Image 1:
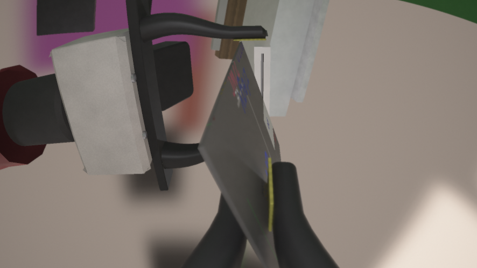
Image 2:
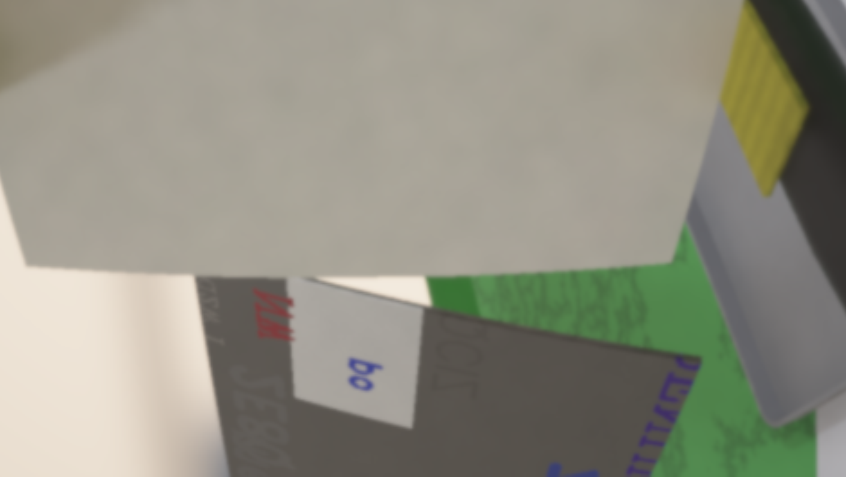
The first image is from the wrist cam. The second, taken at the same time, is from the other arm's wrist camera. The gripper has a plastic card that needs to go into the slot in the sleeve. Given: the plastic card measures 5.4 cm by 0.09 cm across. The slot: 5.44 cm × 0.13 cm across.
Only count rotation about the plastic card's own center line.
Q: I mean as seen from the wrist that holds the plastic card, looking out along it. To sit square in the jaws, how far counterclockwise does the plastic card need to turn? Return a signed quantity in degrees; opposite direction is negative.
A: -19
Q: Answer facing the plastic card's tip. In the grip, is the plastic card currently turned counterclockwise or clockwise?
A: clockwise
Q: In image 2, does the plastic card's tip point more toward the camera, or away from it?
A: toward
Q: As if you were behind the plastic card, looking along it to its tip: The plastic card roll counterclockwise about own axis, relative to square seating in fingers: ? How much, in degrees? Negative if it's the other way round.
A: 19
